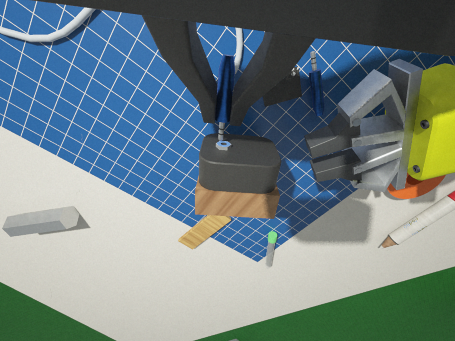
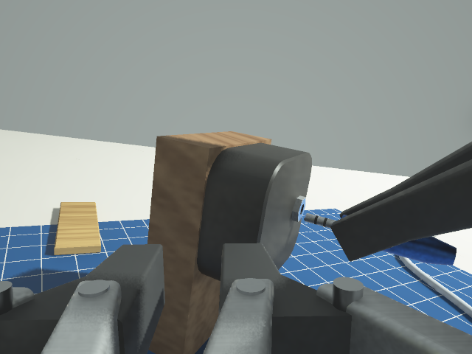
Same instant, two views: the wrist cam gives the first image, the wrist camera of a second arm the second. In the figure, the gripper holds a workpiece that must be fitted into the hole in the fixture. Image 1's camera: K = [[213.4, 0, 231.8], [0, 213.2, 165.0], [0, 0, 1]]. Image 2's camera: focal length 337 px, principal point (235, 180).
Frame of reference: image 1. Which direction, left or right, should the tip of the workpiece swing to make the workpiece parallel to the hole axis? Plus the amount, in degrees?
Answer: Right, 1 degree

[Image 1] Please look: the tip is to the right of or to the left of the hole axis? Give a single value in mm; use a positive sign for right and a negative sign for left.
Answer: -2.2

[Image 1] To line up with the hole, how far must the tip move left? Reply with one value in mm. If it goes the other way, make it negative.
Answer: -2.2

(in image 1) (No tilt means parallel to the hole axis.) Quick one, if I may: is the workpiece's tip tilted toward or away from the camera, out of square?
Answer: Away

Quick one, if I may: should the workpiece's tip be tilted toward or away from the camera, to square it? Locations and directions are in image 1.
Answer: Toward

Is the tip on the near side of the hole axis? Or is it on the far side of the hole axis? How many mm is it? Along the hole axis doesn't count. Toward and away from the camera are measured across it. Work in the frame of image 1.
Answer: Far side, 3.4 mm

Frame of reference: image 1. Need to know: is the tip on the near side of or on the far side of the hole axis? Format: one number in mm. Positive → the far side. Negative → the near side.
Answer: 3.4

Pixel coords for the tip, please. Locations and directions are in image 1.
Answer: (220, 139)

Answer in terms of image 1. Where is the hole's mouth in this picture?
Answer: (223, 143)

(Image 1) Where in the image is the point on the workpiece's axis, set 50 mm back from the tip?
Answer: (228, 57)

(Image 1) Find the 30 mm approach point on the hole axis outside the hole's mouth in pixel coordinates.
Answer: (227, 97)

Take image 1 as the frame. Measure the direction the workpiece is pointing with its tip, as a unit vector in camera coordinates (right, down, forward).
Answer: [-0.11, 0.84, 0.53]

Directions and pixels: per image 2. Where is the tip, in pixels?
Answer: (304, 216)

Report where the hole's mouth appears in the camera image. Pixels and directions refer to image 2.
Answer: (301, 209)

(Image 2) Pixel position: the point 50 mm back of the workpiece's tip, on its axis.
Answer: (451, 255)

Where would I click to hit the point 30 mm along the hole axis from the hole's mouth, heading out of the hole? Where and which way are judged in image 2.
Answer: (384, 232)

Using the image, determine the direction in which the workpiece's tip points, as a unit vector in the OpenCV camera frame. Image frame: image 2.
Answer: [-0.88, -0.21, 0.43]

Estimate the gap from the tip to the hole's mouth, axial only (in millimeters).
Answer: 1.3 mm

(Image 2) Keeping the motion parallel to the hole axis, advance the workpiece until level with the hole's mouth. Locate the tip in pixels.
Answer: (301, 216)

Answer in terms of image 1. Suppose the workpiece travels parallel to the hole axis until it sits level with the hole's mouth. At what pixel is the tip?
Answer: (220, 141)
